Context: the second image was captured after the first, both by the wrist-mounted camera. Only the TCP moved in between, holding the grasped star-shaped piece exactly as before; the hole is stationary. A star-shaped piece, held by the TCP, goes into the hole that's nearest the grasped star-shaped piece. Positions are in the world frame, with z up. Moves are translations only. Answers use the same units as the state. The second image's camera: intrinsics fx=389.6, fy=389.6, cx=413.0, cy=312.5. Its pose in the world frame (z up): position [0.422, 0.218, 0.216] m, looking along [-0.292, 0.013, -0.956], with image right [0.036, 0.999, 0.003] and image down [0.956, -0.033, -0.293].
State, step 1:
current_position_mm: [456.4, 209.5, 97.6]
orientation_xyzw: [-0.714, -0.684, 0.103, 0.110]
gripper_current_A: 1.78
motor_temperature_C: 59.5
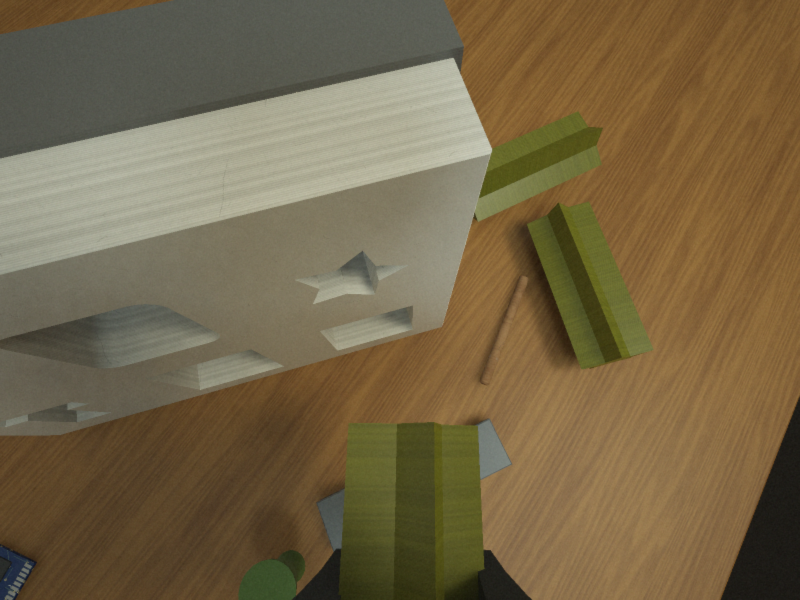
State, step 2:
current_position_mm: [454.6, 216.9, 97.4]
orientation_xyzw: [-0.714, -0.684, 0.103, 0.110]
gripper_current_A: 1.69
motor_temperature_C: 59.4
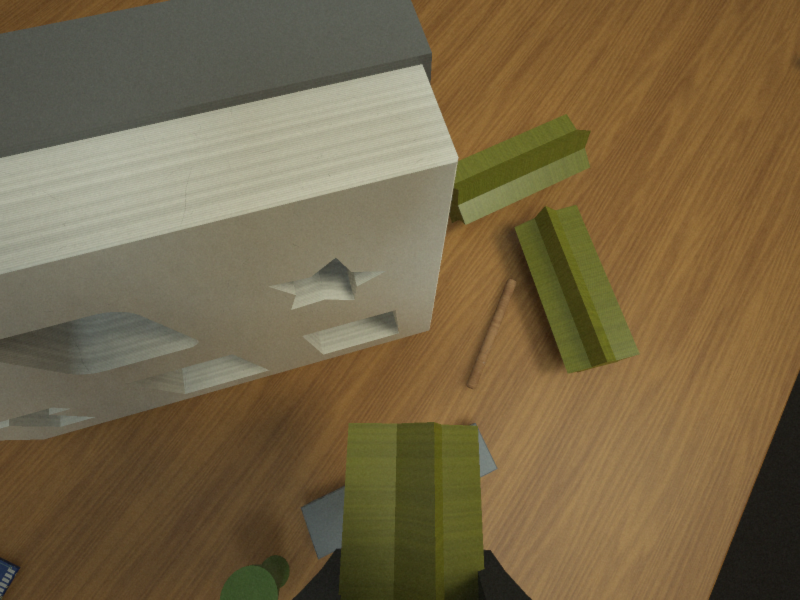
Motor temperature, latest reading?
59.4 C
